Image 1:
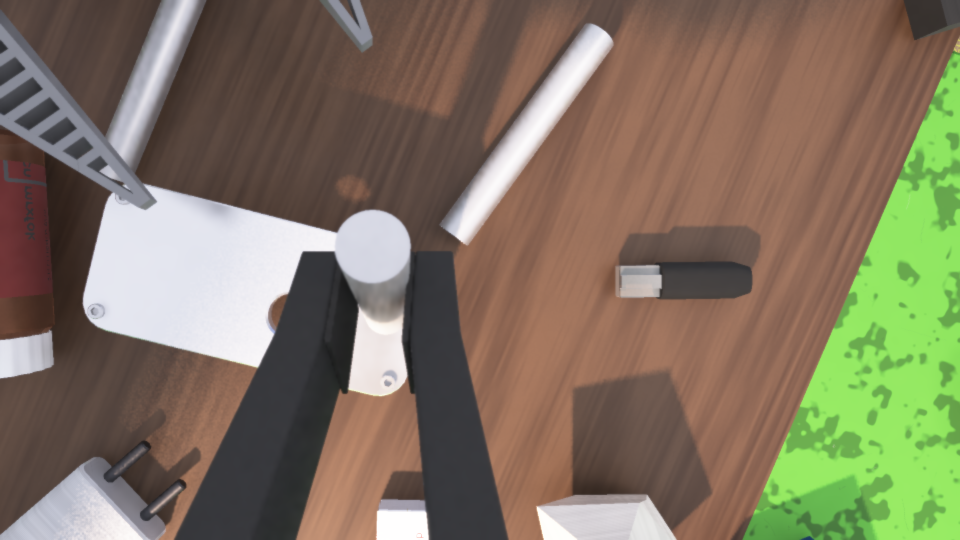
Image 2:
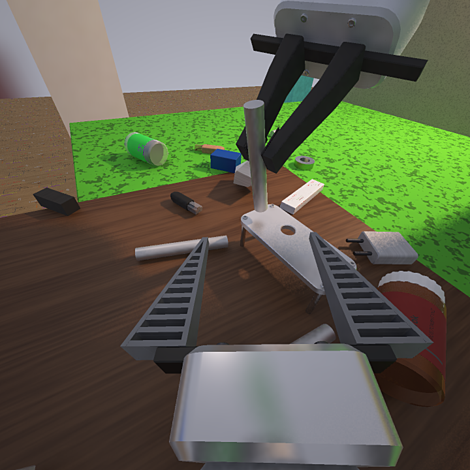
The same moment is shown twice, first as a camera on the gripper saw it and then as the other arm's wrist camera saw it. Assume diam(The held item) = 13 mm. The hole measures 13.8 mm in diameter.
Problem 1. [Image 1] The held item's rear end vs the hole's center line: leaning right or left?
Right
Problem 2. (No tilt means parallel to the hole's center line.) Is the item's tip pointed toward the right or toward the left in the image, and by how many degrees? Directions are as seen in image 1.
Toward the left, 3.5°
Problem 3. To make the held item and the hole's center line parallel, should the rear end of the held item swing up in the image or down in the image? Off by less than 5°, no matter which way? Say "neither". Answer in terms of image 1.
Down
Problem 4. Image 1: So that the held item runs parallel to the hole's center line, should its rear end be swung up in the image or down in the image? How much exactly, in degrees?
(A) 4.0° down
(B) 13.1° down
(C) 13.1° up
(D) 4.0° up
B
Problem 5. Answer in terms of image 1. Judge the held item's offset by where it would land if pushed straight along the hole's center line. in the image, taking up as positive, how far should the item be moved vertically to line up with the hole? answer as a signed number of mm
-1.7 mm
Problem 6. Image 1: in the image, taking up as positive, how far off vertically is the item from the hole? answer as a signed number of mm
+1.7 mm
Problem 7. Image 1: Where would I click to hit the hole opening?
(289, 315)
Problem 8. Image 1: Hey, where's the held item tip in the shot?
(386, 313)
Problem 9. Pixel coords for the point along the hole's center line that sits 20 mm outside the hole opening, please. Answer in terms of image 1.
(273, 323)
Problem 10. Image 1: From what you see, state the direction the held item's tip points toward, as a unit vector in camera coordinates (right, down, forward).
[-0.11, 0.19, 0.98]
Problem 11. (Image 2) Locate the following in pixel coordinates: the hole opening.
(288, 229)
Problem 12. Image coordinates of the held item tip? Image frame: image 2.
(260, 207)
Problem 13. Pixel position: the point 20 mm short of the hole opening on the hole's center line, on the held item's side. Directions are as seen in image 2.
(293, 212)
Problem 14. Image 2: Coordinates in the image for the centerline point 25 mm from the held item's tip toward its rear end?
(259, 186)
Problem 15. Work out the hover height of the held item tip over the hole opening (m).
0.0105
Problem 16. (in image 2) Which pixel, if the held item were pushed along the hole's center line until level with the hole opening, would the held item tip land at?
(259, 216)
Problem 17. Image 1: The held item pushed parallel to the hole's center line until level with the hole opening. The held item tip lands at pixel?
(389, 309)
